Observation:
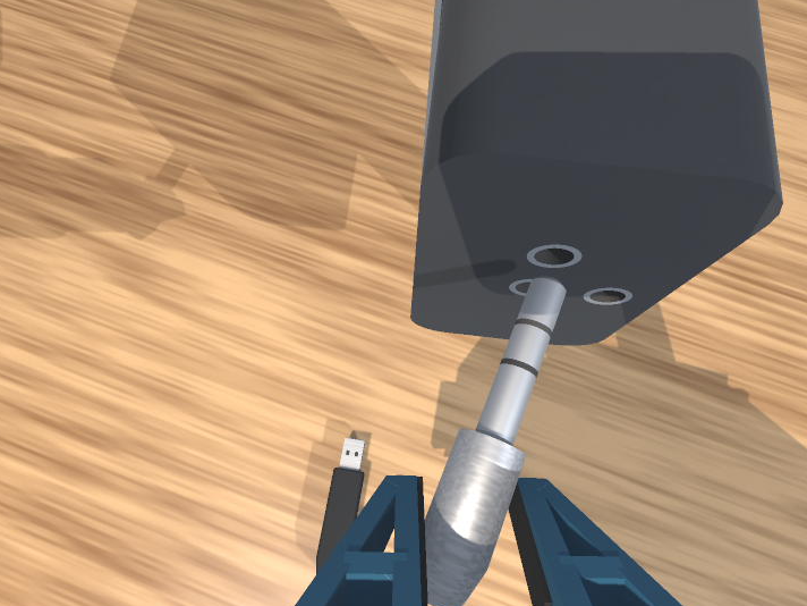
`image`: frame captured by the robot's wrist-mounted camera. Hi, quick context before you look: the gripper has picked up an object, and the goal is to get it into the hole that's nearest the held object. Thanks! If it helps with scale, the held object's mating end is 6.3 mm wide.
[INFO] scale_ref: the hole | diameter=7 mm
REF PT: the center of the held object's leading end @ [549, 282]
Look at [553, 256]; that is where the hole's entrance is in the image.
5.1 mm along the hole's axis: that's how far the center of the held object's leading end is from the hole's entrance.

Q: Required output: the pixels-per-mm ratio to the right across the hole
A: 5.8

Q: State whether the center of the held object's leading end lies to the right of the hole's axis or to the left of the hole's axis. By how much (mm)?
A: Left, 0.6 mm

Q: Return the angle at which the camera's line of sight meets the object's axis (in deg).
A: 64°

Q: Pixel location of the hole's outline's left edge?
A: [533, 256]

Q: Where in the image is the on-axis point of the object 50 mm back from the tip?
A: [446, 569]

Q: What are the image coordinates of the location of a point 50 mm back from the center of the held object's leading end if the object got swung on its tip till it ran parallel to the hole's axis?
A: [540, 596]

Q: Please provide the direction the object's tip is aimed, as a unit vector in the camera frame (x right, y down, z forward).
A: [0.39, -0.87, 0.29]

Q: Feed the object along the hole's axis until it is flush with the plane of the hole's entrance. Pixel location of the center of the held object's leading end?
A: [550, 256]

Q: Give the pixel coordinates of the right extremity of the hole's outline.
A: [574, 256]

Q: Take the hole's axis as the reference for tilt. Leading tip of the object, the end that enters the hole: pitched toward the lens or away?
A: Away

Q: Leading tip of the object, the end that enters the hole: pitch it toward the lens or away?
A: Toward the lens
